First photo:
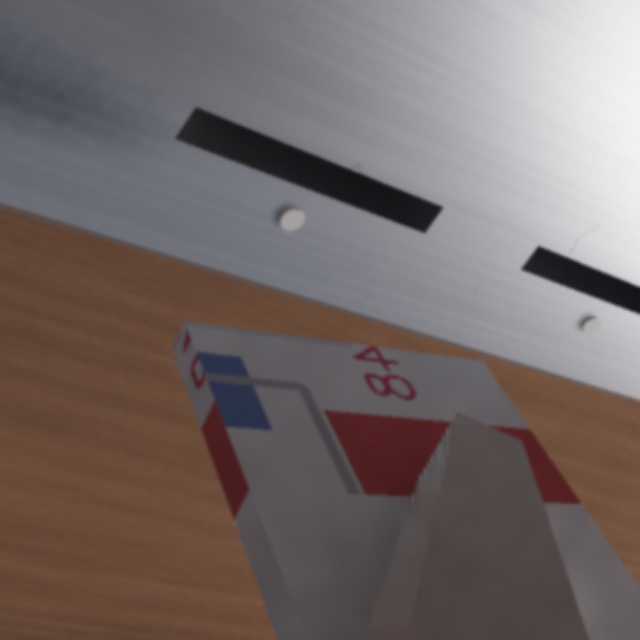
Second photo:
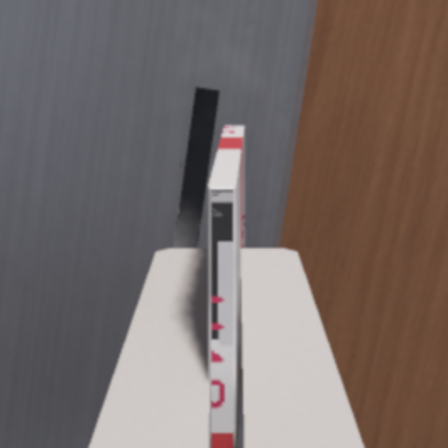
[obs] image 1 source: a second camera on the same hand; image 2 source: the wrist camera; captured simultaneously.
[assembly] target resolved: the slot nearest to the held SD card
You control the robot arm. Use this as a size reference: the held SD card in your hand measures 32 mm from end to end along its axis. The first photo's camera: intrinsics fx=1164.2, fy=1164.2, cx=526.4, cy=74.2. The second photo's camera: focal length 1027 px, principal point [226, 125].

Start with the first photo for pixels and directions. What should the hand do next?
Twist the held SD card 8° clockwise, as seen from its back end. Shift the held SD card 4.8 mm to the right and 1.9 mm toward the viewer. Then guide it straight in.

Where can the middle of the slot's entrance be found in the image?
[320, 175]

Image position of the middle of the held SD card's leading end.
[339, 353]

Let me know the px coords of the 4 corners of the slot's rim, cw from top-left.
[195, 106], [444, 207], [425, 233], [174, 138]

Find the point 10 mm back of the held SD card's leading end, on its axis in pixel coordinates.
[392, 451]

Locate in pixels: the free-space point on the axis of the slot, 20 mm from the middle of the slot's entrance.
[410, 334]

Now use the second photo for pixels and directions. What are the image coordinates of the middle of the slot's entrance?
[193, 187]

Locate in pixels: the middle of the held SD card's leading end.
[234, 234]

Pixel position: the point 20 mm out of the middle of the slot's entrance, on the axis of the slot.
[189, 225]

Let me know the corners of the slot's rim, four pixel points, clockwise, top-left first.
[195, 86], [219, 90], [192, 284], [168, 281]

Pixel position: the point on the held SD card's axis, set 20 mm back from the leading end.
[227, 290]

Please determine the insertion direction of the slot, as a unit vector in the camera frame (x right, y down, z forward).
[-0.01, -0.14, 0.99]

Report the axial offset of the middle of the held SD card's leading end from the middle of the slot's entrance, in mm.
16.4

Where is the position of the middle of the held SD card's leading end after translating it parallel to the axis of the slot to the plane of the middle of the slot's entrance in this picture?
[232, 201]

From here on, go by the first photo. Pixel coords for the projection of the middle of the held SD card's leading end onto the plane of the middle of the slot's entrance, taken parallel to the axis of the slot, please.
[274, 220]
